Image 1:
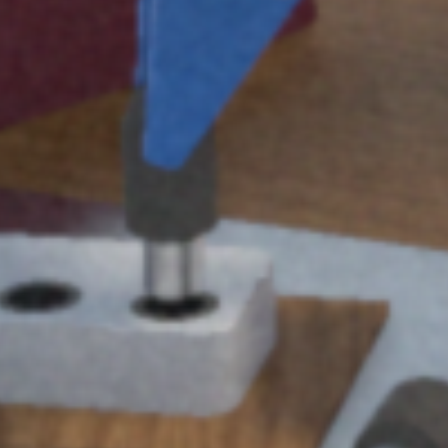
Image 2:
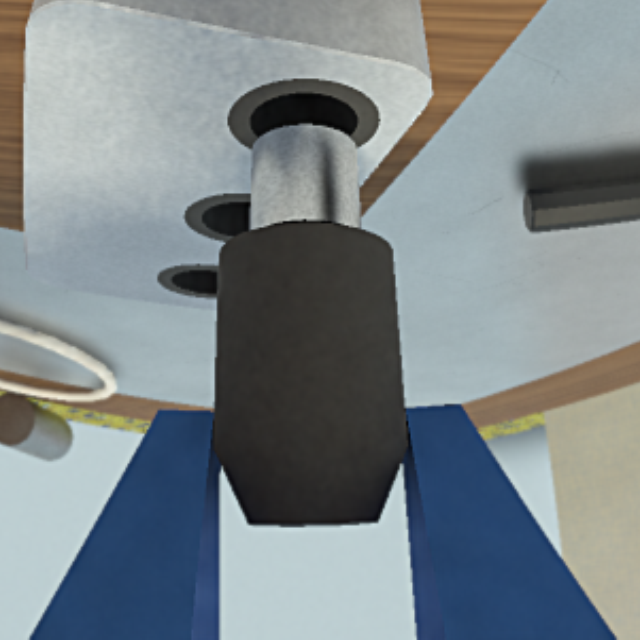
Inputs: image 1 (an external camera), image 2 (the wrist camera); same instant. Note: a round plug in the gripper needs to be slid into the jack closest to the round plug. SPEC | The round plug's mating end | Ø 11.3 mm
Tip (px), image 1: (174, 294)
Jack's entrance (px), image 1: (174, 305)
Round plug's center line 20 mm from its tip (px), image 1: (170, 194)
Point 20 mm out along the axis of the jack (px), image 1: (171, 204)
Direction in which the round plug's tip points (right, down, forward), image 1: [0.08, 0.90, 0.44]
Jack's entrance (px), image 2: (303, 123)
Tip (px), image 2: (304, 139)
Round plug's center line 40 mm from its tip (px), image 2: (313, 521)
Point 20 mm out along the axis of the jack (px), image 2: (307, 294)
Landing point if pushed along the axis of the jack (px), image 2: (303, 123)
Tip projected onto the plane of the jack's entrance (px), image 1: (174, 305)
